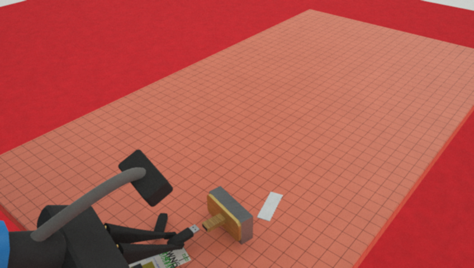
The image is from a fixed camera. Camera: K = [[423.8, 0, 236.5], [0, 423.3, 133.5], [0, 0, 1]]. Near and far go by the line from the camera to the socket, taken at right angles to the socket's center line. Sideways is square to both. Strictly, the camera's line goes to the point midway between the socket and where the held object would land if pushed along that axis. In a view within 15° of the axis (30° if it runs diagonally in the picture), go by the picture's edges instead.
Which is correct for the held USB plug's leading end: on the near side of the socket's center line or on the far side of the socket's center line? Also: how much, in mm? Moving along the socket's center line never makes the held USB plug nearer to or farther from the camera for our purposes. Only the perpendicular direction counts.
Unclear from this view: probably between 4 mm to the far side and 22 mm to the far side. I'd look again from closer, or from another side.
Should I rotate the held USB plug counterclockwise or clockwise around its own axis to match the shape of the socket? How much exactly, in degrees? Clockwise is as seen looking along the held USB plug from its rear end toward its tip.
Unclear from this view: somewhere between 3° clockwise and 54° counterclockwise. A closer look or another angle would help.
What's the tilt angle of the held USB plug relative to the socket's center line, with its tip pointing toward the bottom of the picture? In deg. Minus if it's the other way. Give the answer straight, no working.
-4
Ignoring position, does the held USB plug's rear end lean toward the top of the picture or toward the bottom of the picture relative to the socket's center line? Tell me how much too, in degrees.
Down, 4°
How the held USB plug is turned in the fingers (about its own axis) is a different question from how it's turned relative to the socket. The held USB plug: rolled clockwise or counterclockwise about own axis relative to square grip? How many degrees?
Hard to tell from this view: somewhere between 36° clockwise and 20° counterclockwise. A closer look or another angle would help.
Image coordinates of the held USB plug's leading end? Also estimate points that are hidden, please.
(197, 227)
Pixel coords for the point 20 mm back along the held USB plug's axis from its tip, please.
(186, 234)
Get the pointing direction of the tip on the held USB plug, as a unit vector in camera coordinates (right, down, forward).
[0.74, -0.39, 0.54]
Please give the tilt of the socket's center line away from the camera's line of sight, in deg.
70°
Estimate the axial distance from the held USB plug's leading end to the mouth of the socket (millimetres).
6 mm
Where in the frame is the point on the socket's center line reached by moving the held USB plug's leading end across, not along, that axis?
(201, 229)
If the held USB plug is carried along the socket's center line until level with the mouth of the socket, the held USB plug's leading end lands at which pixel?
(200, 225)
